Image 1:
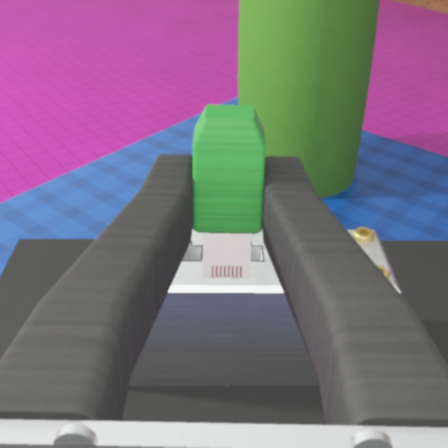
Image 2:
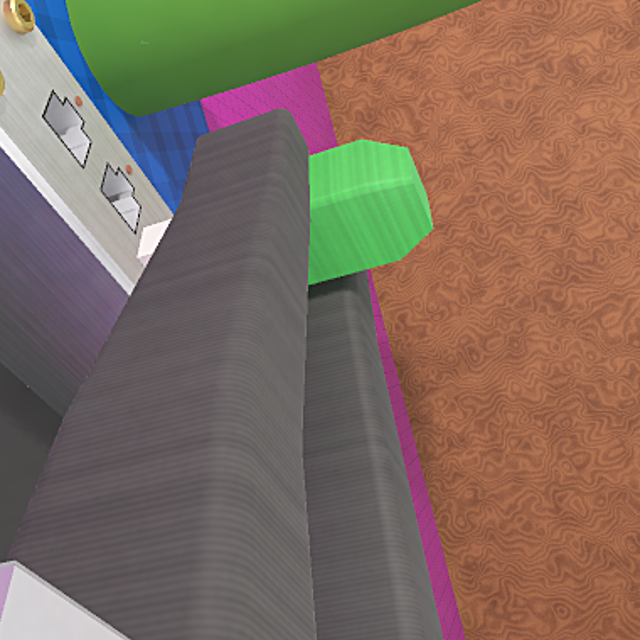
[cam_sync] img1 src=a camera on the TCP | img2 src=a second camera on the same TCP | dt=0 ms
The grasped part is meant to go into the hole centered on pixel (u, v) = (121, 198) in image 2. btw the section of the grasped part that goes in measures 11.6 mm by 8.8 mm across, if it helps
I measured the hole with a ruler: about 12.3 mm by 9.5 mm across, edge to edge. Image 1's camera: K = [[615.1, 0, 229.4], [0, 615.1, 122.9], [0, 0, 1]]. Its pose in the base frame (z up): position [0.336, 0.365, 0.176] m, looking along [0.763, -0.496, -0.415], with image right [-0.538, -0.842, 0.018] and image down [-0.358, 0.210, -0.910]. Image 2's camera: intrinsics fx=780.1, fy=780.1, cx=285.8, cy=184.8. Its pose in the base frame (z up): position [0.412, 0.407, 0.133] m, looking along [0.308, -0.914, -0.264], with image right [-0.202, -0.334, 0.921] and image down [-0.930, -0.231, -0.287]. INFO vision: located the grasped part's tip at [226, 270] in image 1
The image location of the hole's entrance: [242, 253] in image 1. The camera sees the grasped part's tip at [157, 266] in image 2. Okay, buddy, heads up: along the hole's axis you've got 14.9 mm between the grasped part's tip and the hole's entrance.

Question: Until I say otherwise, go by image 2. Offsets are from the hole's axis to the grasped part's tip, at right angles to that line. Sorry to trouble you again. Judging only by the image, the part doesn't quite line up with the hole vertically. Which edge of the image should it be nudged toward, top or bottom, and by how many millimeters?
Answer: Top, 13.3 mm
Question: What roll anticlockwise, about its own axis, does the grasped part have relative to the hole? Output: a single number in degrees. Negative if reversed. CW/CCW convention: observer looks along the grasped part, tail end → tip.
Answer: -1
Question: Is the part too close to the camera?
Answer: Yes.
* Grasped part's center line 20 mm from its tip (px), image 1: [227, 203]
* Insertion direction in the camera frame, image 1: [-0.02, 0.91, 0.41]
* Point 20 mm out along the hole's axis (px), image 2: [212, 169]
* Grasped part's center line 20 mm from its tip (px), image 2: [270, 232]
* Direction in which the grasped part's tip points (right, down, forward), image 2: [-0.92, 0.29, 0.26]
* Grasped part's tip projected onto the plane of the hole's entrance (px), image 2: [78, 289]
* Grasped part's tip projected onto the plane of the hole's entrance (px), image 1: [225, 316]
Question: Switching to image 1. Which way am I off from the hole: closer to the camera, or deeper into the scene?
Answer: Closer to the camera.
